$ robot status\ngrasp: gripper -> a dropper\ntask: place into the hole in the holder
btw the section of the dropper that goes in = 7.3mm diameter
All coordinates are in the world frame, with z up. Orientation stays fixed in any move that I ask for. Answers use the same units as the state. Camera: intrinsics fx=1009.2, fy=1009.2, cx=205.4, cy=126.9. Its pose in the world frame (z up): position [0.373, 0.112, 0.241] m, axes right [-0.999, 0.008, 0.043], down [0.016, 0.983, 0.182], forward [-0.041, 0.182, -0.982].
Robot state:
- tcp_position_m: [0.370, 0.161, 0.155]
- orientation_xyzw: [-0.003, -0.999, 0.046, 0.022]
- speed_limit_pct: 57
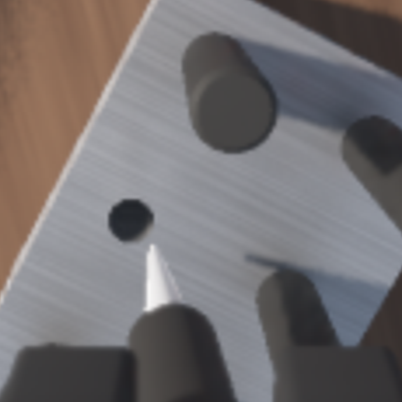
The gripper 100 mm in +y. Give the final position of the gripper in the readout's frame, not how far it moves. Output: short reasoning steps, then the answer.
Now at [0.370, 0.161, 0.155]
Move by [0.000, 0.100, 0.000]
x: 0.370 + 0.000 = 0.370
y: 0.161 + 0.100 = 0.261
z: 0.155 + 0.000 = 0.155
Final answer: [0.370, 0.261, 0.155]
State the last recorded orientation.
[-0.003, -0.999, 0.046, 0.022]
